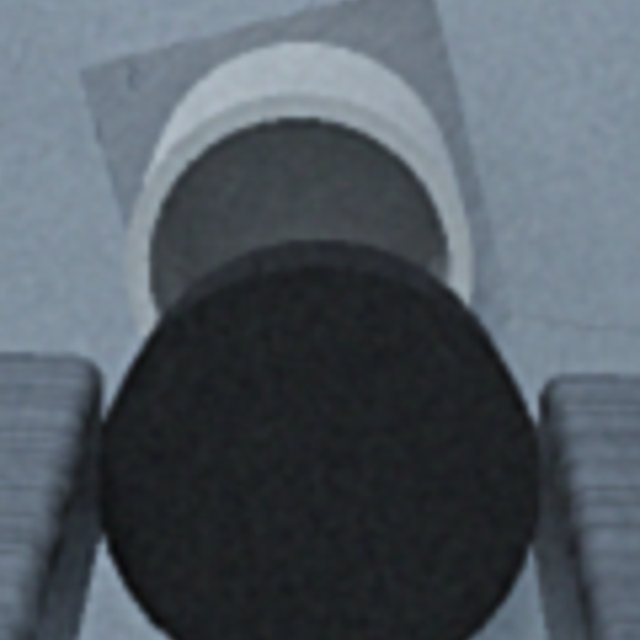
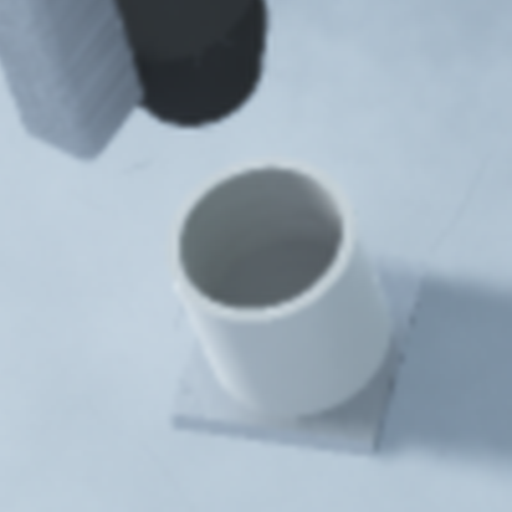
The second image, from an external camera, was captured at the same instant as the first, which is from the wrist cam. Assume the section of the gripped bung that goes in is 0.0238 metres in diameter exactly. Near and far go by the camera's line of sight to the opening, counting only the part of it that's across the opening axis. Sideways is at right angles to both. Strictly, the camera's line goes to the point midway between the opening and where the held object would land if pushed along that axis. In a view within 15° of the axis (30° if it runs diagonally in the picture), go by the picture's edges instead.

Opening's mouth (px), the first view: (299,270)
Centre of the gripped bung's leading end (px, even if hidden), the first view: (320,387)
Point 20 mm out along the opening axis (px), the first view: (296,327)
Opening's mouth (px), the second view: (261,237)
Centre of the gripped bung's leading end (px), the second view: (198,72)
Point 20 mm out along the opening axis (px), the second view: (233,169)
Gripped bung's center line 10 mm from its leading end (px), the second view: (182,34)
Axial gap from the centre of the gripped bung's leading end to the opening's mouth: 42.8 mm
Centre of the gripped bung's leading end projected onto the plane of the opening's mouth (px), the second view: (259,224)
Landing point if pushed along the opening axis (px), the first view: (322,252)

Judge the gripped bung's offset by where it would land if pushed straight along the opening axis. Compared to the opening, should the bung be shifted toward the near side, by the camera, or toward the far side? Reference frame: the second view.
Toward the near side, 2.3 mm.
